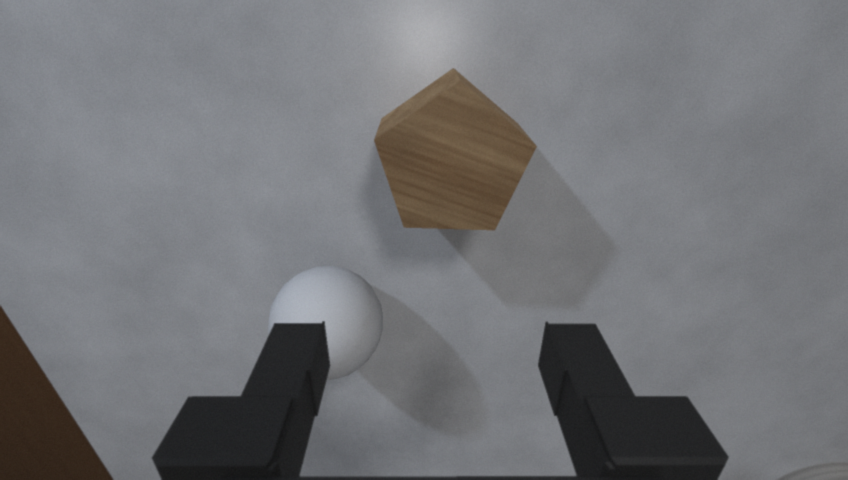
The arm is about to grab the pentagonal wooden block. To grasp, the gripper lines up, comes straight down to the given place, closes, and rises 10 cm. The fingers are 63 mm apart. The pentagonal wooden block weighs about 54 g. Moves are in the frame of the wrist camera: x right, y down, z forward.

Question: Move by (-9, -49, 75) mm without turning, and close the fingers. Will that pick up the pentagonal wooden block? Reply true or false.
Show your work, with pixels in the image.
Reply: Open fingertips: (343, 201) and (478, 201)
Their height above the table: 10 mm
Way in: a finger hits the pentagonal wooden block at (487, 216).
Answer: false

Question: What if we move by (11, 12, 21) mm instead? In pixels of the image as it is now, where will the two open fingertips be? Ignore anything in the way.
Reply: (373, 363) and (556, 363)

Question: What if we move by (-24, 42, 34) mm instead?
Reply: (285, 434) and (453, 434)
